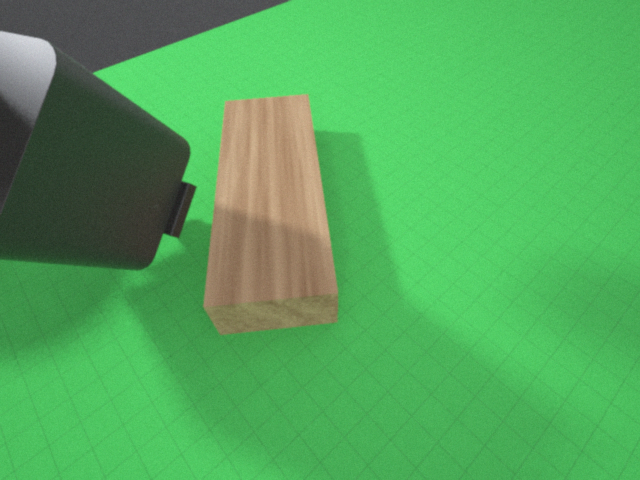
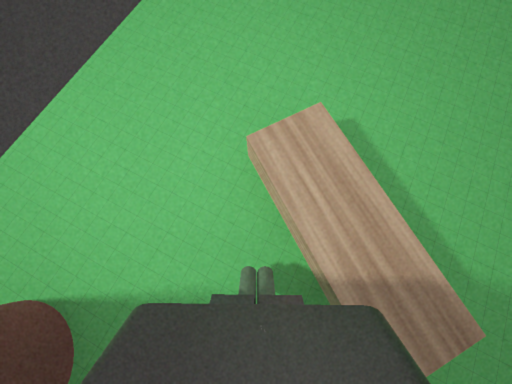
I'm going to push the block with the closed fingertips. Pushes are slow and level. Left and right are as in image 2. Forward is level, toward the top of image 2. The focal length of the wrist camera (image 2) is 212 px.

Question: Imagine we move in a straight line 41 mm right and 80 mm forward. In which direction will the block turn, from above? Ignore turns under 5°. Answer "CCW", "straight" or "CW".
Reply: CW
